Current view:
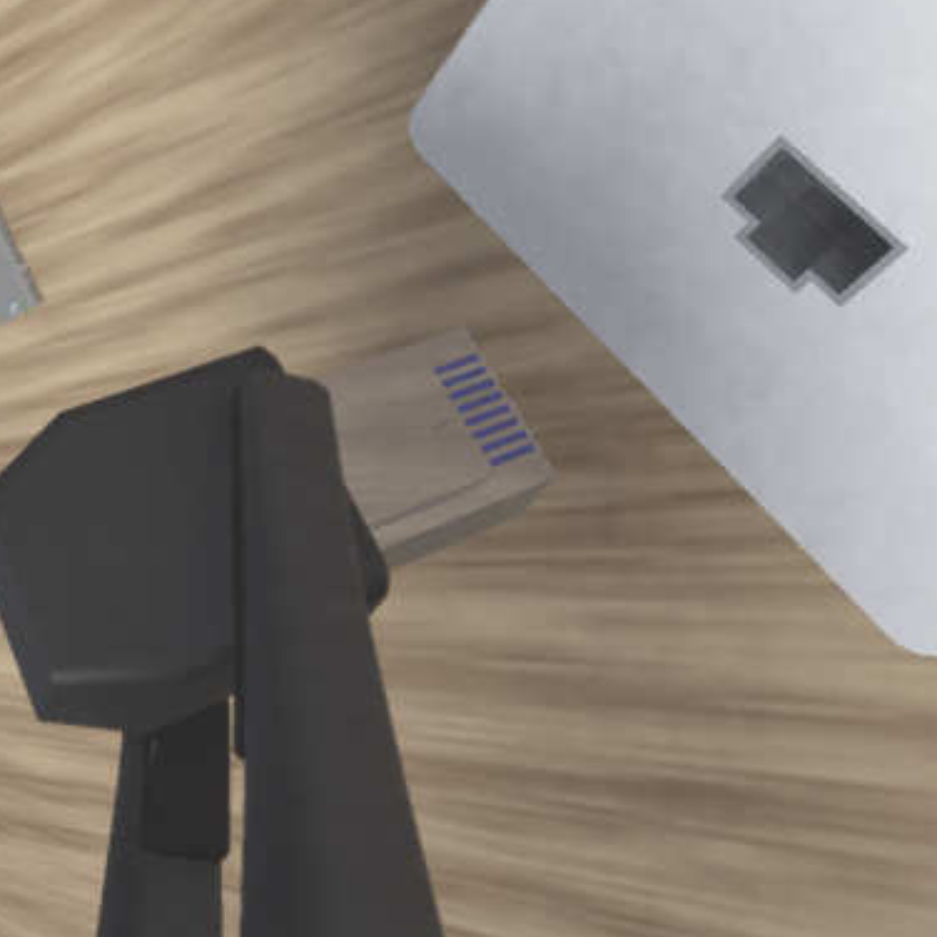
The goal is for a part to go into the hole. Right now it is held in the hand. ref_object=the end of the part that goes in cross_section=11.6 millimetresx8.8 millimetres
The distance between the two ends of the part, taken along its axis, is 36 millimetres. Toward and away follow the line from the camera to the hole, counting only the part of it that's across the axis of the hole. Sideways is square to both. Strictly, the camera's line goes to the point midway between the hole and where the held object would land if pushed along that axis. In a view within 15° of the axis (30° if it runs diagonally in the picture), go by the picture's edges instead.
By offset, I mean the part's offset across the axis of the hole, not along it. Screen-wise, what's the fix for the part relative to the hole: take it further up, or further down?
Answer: Take it further down on the screen.
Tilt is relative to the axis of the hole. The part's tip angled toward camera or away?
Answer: toward
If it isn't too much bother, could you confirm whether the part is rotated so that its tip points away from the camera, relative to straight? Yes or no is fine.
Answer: No
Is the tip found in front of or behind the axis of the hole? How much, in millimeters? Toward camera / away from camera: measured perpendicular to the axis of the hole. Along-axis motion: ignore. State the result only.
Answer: Behind, 1 mm
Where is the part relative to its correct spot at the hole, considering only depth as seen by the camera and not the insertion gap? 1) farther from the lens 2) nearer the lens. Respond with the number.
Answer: 1
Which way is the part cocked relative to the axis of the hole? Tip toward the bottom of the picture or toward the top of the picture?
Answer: Down
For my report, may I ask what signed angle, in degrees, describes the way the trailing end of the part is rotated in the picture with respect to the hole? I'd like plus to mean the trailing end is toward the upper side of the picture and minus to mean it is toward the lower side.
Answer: +13°
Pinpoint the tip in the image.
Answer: (493, 420)
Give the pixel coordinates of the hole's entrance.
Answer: (810, 221)
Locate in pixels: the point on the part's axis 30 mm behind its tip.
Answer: (96, 573)
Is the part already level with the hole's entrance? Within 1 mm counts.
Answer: No
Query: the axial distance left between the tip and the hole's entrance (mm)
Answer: 46 mm
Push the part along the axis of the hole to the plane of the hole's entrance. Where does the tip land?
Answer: (779, 202)
